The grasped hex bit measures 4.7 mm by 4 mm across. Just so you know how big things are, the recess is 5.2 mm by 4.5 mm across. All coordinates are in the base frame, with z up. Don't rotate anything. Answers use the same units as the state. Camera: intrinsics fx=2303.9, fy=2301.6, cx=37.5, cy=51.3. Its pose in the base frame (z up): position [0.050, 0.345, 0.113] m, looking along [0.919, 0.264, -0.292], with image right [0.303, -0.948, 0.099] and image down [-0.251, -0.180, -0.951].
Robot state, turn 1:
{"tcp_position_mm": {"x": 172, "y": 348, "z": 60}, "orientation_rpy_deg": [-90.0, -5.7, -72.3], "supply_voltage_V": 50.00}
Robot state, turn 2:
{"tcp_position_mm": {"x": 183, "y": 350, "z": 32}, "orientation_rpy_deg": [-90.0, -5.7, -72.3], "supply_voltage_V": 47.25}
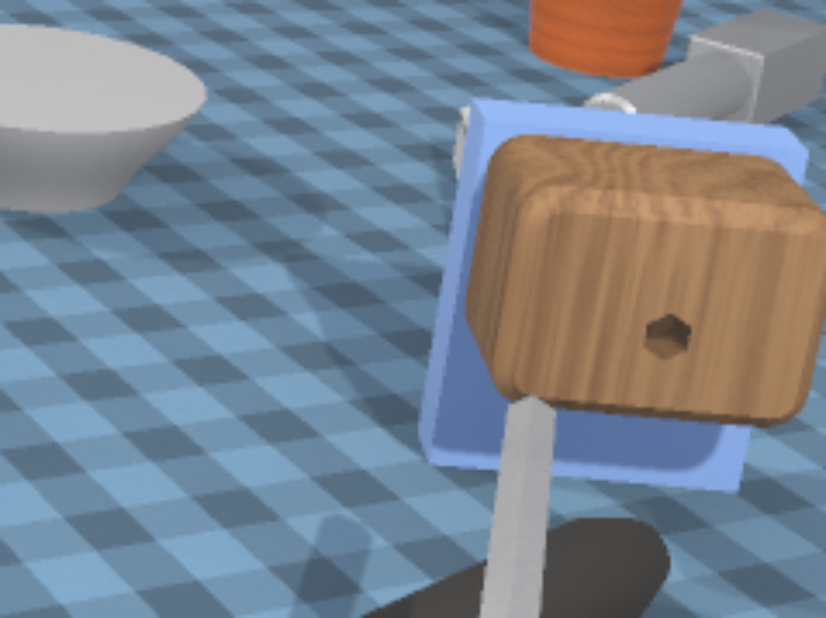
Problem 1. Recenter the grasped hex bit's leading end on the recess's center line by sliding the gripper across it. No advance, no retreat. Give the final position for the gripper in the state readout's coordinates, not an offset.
{"x": 189, "y": 330, "z": 28}
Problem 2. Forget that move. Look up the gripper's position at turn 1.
{"x": 172, "y": 348, "z": 60}
